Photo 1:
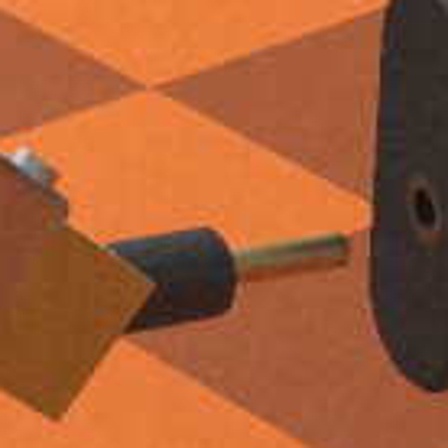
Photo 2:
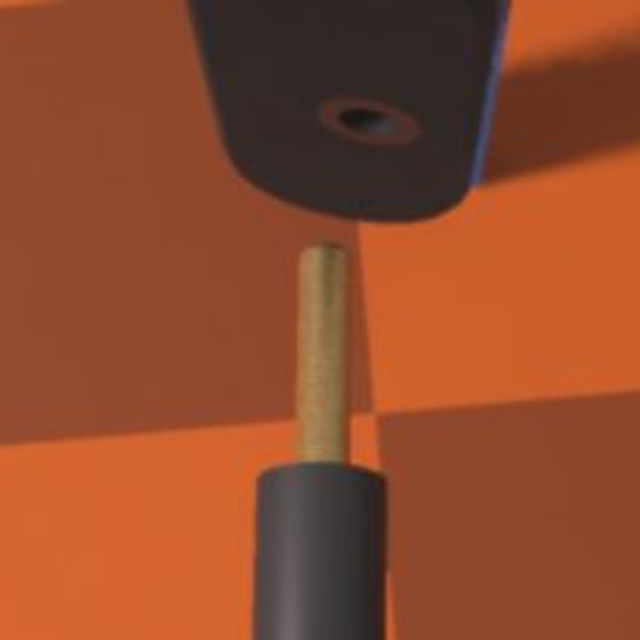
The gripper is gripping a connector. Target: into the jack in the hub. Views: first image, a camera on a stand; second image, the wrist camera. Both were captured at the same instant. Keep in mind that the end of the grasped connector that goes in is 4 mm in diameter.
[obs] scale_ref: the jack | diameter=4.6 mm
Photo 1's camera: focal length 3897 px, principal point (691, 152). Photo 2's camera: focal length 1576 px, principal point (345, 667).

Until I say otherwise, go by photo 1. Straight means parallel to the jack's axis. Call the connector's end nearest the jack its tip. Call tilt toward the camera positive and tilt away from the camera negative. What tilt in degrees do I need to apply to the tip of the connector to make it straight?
+12.2°
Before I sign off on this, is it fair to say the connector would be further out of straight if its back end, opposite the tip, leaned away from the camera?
No
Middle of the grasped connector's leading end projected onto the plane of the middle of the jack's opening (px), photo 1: (415, 233)
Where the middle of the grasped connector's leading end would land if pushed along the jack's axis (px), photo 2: (348, 138)
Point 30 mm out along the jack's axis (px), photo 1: (170, 261)
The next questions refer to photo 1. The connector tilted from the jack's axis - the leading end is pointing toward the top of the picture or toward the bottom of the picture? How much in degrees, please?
Down, 1.3°
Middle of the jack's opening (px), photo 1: (424, 209)
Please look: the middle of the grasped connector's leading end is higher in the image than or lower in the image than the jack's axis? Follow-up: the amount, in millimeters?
Lower, 2.3 mm
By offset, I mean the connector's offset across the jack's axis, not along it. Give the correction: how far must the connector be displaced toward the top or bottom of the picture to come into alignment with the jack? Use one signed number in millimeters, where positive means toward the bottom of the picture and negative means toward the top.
-2.3 mm
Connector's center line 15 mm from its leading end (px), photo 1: (231, 268)
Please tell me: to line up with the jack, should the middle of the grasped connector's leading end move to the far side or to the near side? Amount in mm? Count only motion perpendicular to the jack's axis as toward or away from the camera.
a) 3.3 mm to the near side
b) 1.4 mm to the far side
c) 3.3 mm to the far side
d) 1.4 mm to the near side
a
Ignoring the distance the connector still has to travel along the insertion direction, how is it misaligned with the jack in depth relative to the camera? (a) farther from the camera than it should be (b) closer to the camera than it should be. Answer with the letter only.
a
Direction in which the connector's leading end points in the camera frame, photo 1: [0.72, -0.12, 0.68]
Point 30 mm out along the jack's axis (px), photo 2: (292, 525)
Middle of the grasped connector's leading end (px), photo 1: (343, 248)
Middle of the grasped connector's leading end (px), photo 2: (326, 251)
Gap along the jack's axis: 8.8 mm
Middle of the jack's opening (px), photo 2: (369, 122)
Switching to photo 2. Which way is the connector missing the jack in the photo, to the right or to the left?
It's missing it to the left.
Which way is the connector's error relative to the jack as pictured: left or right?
Left
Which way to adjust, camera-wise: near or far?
Near.
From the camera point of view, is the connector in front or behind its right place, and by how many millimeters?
Behind, 3.8 mm
